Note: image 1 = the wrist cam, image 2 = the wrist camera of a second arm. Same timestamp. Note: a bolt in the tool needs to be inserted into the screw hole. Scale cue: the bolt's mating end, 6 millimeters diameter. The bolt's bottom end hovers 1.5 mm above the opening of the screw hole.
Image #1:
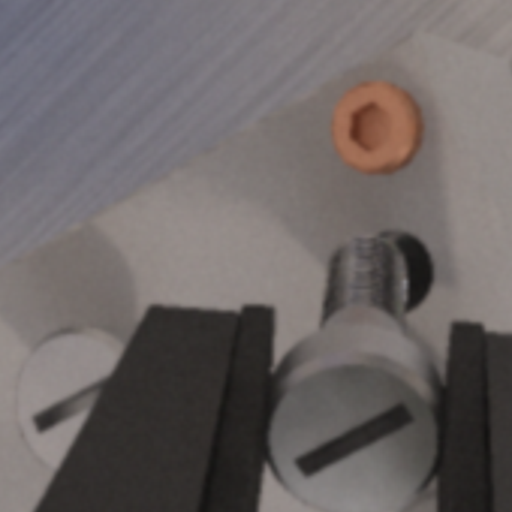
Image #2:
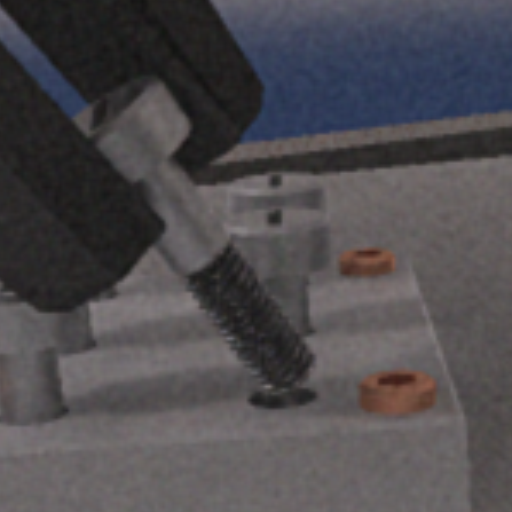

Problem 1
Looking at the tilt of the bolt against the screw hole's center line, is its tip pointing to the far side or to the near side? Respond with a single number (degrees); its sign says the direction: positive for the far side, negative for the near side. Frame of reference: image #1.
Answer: 23
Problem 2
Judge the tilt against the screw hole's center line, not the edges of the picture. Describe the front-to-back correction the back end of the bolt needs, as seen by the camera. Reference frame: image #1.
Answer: Leaning away from the camera
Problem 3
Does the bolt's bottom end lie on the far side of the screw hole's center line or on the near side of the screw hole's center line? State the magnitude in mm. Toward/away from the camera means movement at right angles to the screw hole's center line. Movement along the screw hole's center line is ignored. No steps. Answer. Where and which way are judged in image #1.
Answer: far side, 1.6 mm
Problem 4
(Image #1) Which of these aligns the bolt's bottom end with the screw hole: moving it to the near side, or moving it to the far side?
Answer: near side
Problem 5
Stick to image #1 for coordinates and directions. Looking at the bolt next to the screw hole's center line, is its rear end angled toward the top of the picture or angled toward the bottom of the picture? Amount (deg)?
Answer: down, 21 degrees
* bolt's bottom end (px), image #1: (367, 269)
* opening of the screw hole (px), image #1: (394, 272)
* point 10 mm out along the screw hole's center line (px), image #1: (338, 271)
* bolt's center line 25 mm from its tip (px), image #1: (355, 414)
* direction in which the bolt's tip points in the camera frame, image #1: [-0.03, -0.42, 0.91]
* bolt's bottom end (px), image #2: (291, 376)
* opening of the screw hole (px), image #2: (282, 397)
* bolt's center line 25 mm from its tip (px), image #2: (126, 150)
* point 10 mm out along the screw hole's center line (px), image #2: (274, 288)
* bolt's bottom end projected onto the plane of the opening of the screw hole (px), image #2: (292, 392)
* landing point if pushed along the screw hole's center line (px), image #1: (375, 269)
